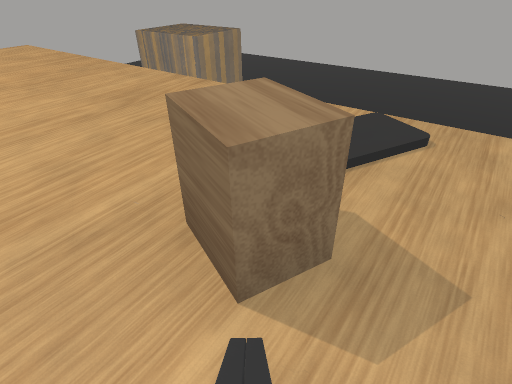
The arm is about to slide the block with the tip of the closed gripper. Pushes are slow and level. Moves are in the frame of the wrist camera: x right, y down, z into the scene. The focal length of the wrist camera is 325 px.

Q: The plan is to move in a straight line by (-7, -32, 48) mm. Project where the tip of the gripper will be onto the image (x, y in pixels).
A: (235, 256)

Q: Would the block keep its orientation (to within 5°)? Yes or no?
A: No
